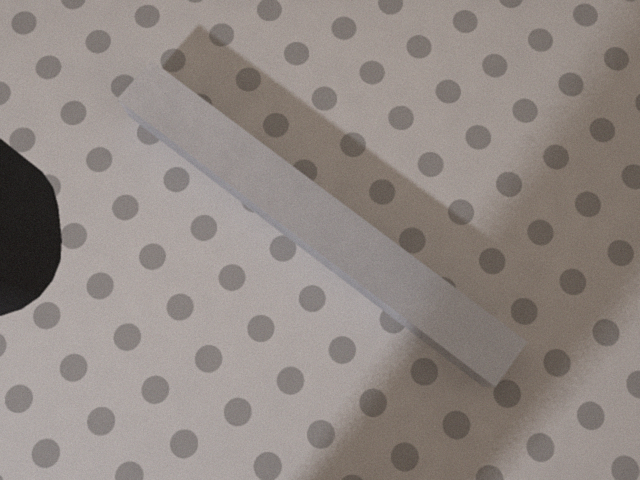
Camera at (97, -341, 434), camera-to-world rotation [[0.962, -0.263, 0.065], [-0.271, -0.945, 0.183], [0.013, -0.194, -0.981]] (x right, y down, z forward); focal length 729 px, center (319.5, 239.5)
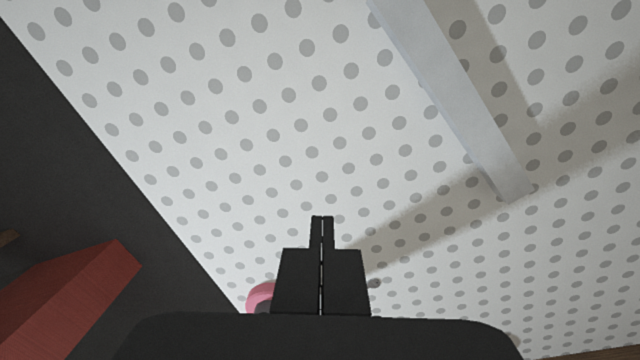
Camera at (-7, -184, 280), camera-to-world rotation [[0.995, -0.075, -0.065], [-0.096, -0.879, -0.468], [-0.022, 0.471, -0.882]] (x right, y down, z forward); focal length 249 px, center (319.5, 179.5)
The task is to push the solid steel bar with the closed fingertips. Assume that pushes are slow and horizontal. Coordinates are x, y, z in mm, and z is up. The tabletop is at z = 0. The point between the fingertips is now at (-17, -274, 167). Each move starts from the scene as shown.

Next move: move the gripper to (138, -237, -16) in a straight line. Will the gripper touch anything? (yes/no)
yes

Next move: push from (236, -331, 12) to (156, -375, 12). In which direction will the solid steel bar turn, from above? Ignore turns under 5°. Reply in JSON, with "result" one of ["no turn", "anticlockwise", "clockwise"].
{"result": "clockwise"}

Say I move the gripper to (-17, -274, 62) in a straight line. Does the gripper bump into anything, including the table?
No.

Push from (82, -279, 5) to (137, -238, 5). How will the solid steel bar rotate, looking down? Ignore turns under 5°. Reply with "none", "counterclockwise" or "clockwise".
clockwise

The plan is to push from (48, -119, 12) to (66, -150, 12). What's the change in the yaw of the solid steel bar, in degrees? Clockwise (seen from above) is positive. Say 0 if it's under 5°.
0

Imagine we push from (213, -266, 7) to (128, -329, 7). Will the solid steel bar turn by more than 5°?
Yes.

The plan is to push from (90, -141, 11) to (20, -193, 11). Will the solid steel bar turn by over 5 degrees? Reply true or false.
true
